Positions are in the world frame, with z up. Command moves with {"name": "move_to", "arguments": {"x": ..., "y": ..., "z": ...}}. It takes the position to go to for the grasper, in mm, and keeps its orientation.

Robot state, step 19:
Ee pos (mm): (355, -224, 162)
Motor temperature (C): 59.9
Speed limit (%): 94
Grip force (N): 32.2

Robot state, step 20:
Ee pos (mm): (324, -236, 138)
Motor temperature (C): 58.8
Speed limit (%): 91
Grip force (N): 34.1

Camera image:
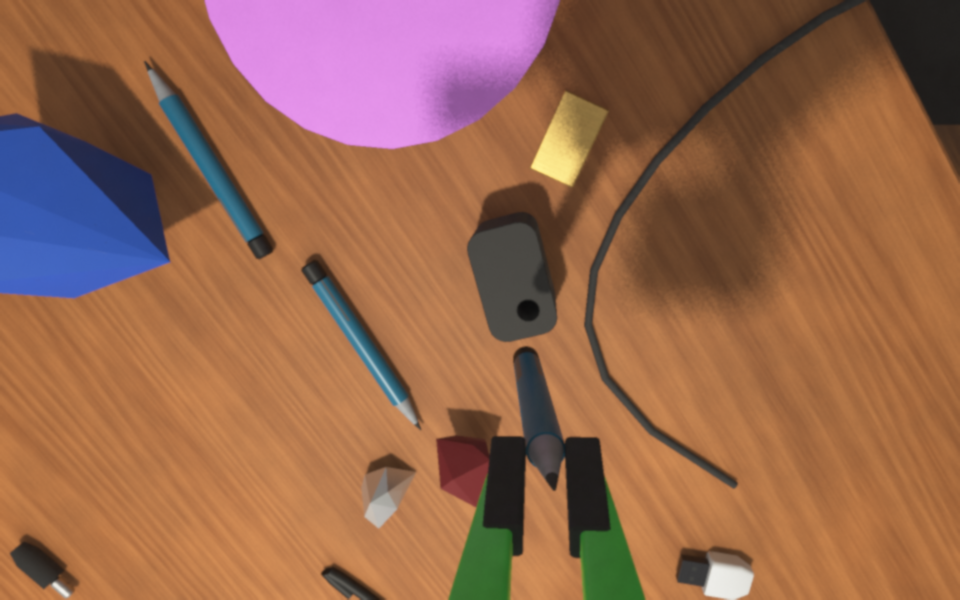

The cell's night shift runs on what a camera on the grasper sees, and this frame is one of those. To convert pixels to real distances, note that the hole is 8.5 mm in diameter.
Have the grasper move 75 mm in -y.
{"name": "move_to", "arguments": {"x": 324, "y": -311, "z": 138}}
